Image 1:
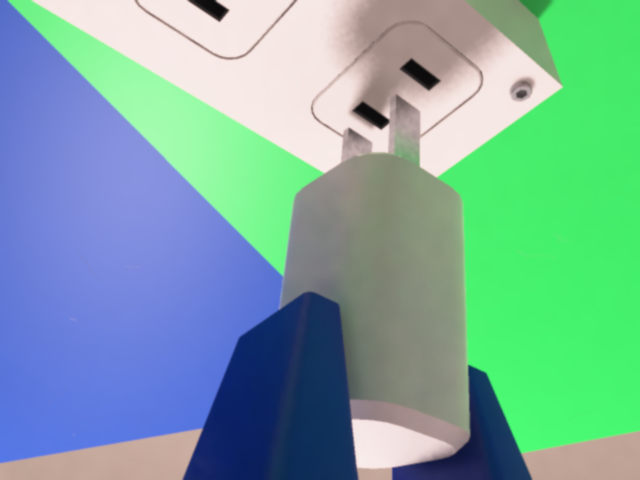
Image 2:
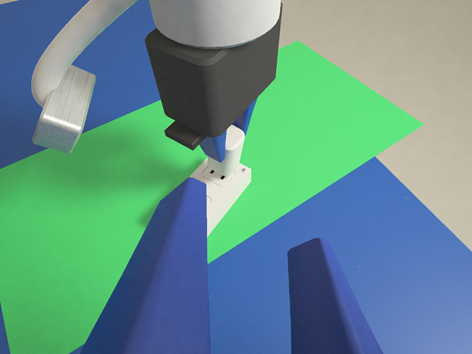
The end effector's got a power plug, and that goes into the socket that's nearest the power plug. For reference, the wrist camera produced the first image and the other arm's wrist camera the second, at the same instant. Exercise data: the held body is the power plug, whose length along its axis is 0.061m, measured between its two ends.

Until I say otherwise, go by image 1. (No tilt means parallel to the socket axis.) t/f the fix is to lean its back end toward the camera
true
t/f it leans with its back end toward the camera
false
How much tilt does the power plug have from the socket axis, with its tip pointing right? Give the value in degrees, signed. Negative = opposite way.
6.4
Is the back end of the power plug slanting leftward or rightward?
It slants leftward.
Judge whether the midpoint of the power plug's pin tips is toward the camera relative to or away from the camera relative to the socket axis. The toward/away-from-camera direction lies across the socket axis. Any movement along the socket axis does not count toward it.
Away
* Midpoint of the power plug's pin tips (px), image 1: (381, 119)
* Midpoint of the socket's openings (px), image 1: (395, 96)
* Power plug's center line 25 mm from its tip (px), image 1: (375, 232)
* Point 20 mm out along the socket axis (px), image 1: (404, 172)
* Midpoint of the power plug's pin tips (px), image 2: (221, 173)
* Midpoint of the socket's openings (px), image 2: (218, 173)
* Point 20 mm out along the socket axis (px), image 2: (217, 160)
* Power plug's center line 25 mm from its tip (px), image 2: (223, 159)
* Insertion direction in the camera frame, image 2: [0.03, 0.60, 0.80]
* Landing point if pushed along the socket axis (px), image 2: (221, 175)
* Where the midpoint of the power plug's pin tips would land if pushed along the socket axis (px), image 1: (380, 108)
